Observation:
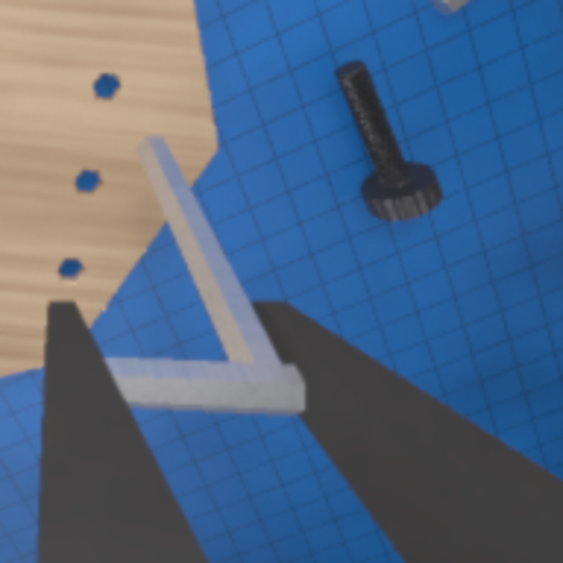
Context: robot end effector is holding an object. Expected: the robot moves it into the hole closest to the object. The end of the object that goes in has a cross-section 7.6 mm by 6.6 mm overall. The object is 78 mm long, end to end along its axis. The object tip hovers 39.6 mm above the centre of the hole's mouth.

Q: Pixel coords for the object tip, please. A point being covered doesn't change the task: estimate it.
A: (151, 147)

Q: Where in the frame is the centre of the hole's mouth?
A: (108, 87)

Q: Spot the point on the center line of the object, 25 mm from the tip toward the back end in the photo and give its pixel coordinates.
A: (180, 206)

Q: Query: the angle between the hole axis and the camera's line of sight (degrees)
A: 22

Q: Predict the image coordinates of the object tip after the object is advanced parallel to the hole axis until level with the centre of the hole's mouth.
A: (105, 102)

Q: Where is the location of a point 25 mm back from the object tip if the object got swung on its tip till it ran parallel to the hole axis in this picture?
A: (192, 187)

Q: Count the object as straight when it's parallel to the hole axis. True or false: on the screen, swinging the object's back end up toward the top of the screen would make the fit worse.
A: False

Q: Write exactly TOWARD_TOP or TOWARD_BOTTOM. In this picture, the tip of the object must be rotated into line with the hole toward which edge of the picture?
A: TOWARD_BOTTOM

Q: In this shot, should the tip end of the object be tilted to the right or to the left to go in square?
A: It should be tilted to the left.

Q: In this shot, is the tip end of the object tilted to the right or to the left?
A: It's tilted to the right.

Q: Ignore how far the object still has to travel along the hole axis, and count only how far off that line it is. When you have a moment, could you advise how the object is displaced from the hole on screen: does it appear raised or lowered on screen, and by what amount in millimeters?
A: Lowered, 4.5 mm

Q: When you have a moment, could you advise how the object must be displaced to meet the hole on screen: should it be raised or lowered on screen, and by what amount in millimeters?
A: Raised, 4.5 mm
